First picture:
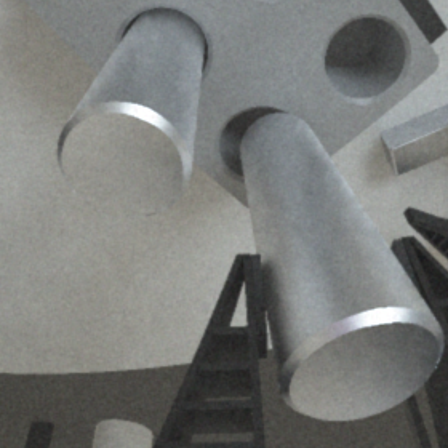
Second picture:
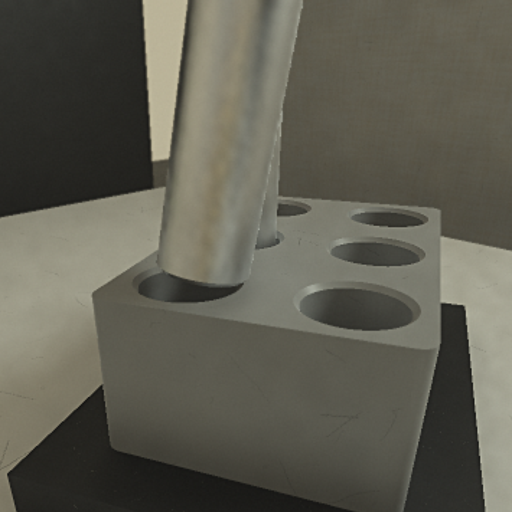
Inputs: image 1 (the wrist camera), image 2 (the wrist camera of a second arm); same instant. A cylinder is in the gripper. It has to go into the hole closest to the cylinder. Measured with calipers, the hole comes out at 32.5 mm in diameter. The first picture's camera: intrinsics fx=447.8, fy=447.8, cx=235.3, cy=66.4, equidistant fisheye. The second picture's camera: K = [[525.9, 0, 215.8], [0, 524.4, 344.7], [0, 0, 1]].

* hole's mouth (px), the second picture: [188, 280]
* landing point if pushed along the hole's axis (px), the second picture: [202, 286]
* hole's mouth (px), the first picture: [260, 147]
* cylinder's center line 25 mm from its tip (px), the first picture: [288, 174]
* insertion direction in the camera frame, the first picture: [-0.03, -0.35, 0.94]
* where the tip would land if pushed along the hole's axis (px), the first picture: [276, 142]
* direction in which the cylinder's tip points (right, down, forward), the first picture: [-0.05, -0.18, 0.98]
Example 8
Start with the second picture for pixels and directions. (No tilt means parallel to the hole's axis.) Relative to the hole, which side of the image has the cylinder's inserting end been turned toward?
Left
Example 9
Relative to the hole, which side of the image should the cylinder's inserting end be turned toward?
Right
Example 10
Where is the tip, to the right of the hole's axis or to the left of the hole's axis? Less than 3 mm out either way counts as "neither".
right
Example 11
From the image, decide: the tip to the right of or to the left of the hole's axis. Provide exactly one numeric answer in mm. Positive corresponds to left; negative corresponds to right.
-4.7
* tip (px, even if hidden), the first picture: [277, 148]
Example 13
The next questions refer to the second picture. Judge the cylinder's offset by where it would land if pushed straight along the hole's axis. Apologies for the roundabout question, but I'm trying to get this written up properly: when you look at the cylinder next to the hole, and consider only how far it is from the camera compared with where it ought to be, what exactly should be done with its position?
Move it farther from the camera
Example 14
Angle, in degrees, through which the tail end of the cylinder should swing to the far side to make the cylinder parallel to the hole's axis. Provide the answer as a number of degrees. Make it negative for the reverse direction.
-3
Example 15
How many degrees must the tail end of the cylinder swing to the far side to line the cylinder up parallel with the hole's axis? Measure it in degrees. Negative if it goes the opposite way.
-3
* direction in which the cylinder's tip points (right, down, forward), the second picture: [-0.16, 0.90, 0.40]
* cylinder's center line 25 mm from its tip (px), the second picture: [215, 191]
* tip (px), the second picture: [202, 273]
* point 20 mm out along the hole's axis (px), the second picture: [186, 219]
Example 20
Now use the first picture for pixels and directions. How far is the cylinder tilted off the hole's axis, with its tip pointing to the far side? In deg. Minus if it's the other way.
+10
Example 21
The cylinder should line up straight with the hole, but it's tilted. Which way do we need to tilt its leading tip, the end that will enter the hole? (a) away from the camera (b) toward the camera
b
